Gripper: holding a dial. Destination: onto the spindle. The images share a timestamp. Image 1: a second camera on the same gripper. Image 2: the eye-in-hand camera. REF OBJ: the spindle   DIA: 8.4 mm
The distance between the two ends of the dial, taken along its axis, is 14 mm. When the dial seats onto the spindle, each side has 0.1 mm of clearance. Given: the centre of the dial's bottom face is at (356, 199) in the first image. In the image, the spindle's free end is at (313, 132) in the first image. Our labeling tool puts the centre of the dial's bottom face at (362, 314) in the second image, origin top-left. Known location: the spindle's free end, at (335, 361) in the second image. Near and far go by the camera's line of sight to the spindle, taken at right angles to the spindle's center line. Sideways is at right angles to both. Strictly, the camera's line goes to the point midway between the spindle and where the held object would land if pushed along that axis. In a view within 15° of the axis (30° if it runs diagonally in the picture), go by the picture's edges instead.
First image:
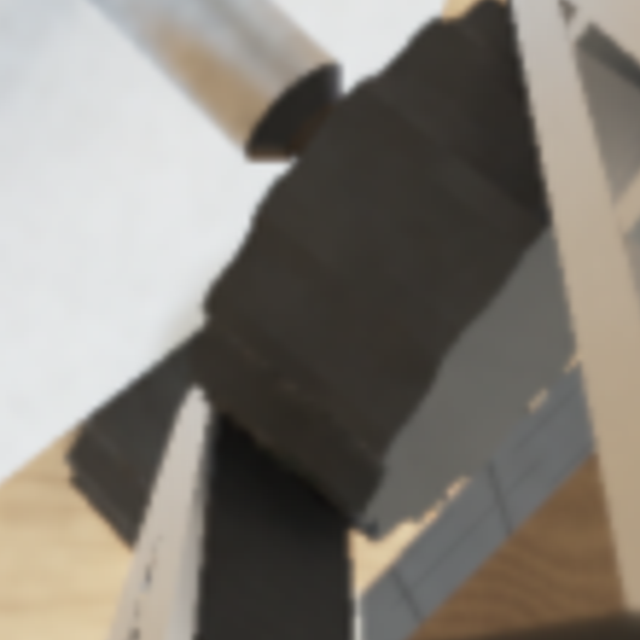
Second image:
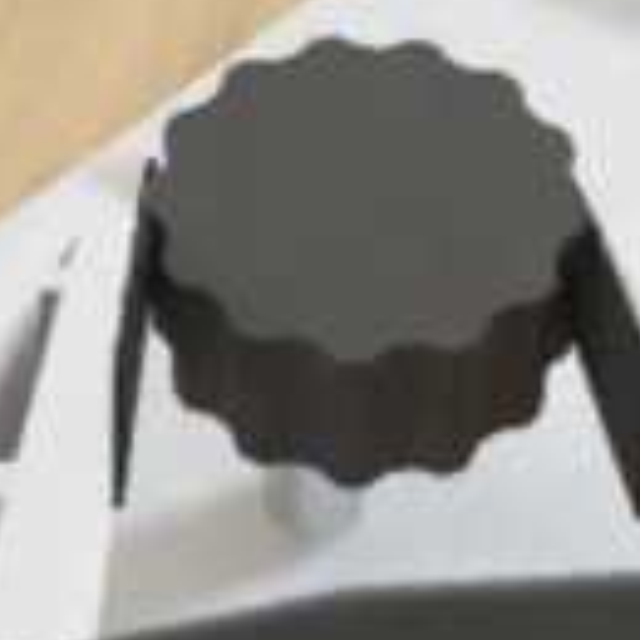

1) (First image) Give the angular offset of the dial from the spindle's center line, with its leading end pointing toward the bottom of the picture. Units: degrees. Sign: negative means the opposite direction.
+6

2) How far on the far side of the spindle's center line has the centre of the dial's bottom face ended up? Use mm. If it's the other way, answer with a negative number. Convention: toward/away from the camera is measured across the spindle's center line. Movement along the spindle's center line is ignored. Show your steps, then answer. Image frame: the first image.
The first image: leading end at (356, 199), spindle at (313, 132)
The second image: leading end at (362, 314), spindle at (335, 361)
Let g be the gap along the axis, d the offset away from the first image's camera, and s the offset downward in the first image
s ≈ 1.2 mm
In the first image it looks 4.8 mm out along the axis: 0.94 g + 0.33 d = 4.8
In the second image it looks 3.8 mm out along the axis: 0.59 g + 0.8 d - 0.12 s = 3.8
Solving: g = 4.6 mm, d = 1.6 mm
Final answer: +1.6

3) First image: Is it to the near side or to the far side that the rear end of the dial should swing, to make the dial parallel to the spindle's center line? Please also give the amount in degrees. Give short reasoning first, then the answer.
If it were straight, the dial would be seen about 72° from end-on
It's seen about 74° from end-on
Its rear end leans 74 - 72 = 2° to the far side, so its leading end points to the near side
Final answer: 2 deg to the near side
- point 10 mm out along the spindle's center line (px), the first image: (426, 241)
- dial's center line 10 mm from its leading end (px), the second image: (364, 222)
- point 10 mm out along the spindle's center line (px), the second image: (349, 279)
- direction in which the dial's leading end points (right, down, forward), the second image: [0.01, 0.74, 0.67]
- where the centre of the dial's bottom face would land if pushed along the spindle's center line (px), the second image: (356, 350)
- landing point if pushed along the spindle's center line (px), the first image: (306, 151)

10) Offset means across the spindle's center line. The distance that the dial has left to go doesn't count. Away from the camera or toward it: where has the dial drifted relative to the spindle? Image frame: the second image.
Away from it
